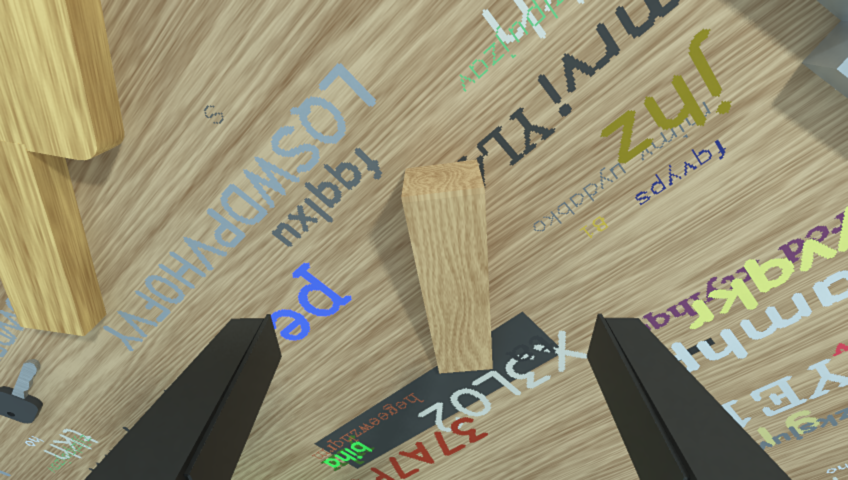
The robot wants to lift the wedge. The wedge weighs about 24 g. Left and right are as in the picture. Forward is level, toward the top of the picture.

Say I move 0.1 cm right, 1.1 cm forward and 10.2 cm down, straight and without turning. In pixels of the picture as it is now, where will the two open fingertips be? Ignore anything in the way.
(353, 145) and (517, 143)

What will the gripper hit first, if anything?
The table

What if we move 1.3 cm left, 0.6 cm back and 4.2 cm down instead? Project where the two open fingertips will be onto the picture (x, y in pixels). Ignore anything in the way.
(282, 254) and (500, 253)

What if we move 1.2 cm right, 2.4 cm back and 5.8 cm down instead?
(371, 271) and (557, 270)

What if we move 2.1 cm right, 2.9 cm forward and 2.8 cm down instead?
(377, 166) and (664, 163)

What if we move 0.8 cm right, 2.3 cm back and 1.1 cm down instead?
(333, 368) and (588, 368)

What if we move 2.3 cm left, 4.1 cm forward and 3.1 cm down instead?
(188, 109) and (482, 106)

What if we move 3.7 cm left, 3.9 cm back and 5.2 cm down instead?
(244, 313) and (424, 312)

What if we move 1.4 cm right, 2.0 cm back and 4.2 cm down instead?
(369, 290) and (577, 289)
